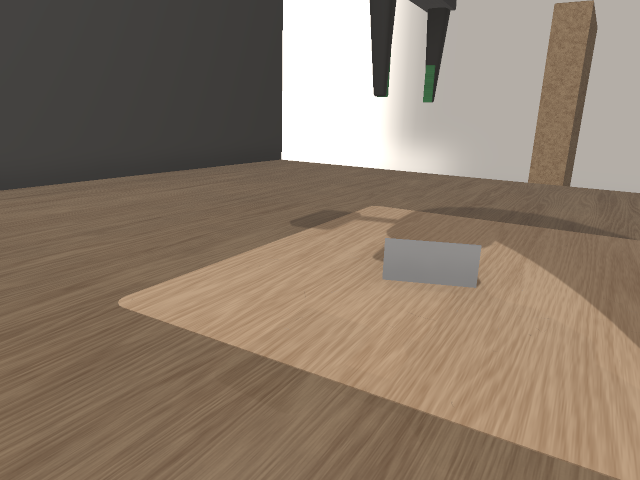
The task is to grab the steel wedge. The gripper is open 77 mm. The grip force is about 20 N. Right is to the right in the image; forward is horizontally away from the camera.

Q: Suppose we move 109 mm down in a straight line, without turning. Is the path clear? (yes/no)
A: no
